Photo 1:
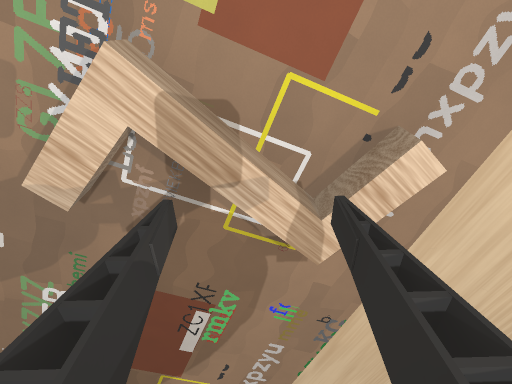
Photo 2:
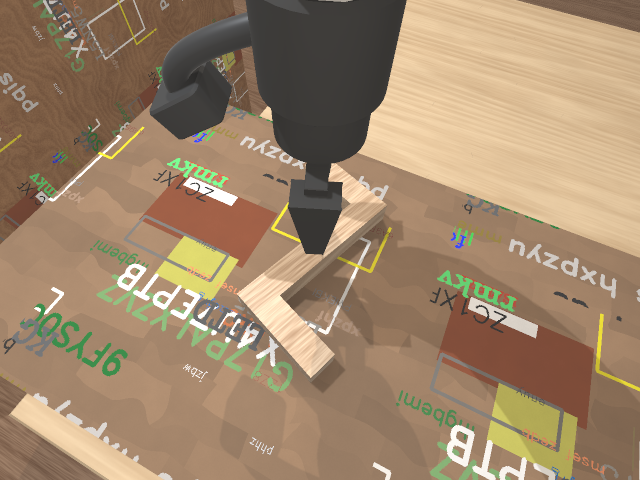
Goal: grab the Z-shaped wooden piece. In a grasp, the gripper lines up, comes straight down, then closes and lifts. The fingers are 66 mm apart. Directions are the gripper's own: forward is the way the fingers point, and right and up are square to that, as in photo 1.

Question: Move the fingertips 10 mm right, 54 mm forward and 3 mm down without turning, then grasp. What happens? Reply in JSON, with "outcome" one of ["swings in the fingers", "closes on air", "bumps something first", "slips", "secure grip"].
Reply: {"outcome": "bumps something first"}
